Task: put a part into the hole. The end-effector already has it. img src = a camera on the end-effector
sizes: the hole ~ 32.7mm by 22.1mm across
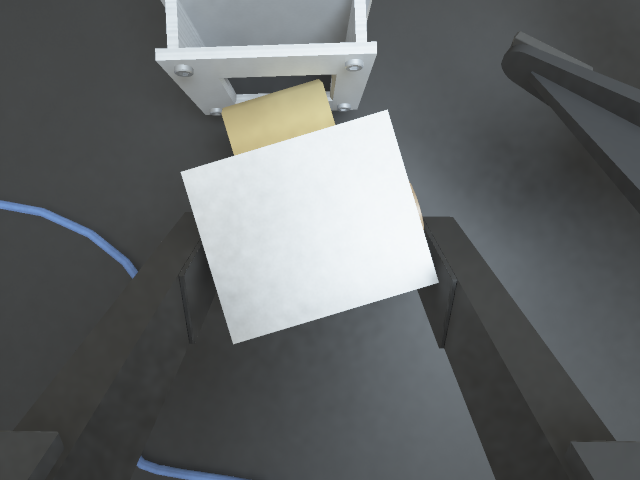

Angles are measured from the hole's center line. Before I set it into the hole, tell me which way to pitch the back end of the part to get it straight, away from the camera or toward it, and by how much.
Away from the camera by 2°
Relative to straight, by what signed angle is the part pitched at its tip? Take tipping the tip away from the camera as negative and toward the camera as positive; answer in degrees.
-2°
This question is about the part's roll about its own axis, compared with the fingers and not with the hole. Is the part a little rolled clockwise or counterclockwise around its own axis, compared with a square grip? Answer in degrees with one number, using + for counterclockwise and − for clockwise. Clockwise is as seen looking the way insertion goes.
0
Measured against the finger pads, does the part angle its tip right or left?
left
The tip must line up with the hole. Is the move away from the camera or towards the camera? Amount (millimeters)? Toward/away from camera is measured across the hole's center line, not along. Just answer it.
0.7 mm towards
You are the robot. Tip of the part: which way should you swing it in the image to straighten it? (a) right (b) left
a
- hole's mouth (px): (281, 90)
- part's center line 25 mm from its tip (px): (296, 178)
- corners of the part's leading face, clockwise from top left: (222, 107), (318, 78), (318, 100), (236, 125)
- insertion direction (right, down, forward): [-0.04, -1.00, -0.02]
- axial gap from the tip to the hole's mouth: 4.1 mm
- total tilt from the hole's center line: 14°
